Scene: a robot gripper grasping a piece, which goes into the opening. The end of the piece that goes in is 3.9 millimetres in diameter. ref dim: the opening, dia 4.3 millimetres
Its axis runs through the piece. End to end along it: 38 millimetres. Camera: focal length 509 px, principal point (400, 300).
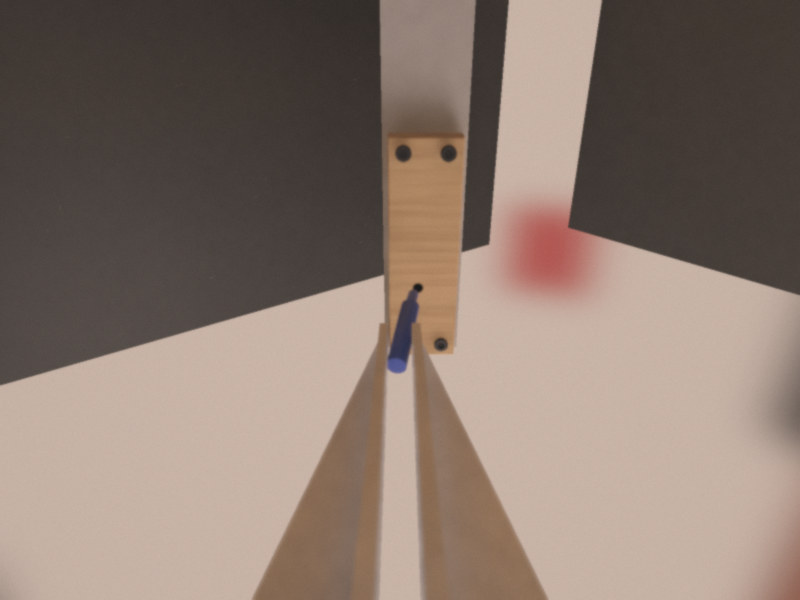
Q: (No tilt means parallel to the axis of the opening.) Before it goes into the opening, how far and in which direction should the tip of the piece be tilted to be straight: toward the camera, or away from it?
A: 11° away from the camera

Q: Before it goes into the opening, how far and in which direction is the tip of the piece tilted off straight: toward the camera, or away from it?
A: 11° toward the camera

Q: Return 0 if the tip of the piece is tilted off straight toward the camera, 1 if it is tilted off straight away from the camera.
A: 0

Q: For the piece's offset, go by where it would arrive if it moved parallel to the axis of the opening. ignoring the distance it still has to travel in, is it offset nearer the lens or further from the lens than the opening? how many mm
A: nearer the lens, 3.3 mm

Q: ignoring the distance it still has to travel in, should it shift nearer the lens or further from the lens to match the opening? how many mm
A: further from the lens, 3.3 mm

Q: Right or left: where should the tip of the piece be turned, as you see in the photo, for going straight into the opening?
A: left

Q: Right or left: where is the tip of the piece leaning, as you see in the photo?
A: right

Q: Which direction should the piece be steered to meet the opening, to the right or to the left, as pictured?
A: It should be steered to the right.

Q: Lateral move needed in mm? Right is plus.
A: 1.8 mm

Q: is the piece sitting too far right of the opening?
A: no
